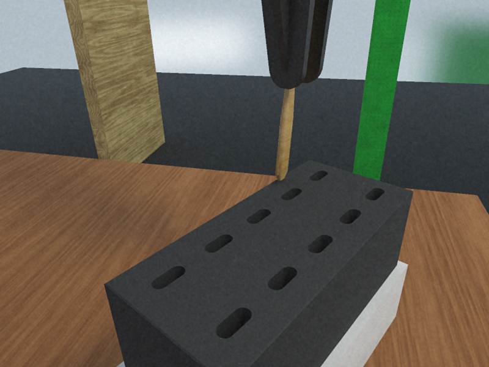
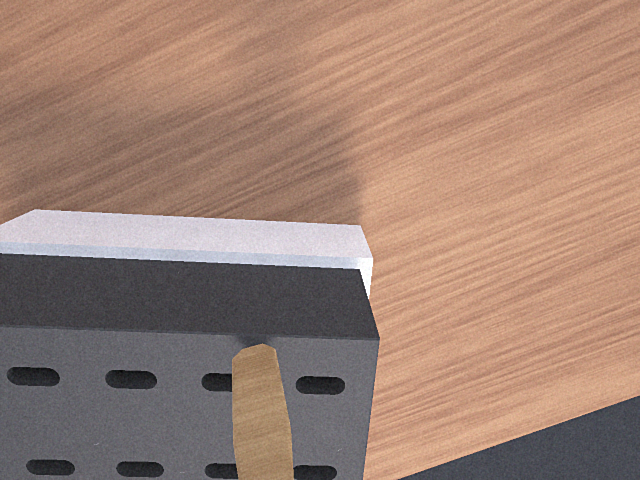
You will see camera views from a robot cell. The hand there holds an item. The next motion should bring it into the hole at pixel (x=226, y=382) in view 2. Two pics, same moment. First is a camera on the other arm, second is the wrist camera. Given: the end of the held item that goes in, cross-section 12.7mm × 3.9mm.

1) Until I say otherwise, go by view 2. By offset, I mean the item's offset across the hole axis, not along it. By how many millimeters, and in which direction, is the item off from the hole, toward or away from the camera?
14.6 mm toward the camera
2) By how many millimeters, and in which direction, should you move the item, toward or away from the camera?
14.6 mm away from the camera
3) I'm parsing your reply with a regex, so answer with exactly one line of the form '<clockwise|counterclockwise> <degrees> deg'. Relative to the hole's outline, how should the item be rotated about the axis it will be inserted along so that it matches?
clockwise 14 deg
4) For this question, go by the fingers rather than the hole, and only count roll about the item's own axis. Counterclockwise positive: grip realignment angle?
-14°
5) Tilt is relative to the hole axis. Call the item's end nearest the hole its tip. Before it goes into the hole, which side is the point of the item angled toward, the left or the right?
It's angled toward the left.
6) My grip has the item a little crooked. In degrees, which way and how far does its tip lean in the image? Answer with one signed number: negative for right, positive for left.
9°
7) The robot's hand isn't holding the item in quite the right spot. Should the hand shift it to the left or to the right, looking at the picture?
It should shift it to the left.
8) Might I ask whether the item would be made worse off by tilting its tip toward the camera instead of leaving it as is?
No
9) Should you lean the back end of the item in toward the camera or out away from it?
away
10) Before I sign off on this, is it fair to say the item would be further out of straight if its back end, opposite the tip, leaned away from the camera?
No
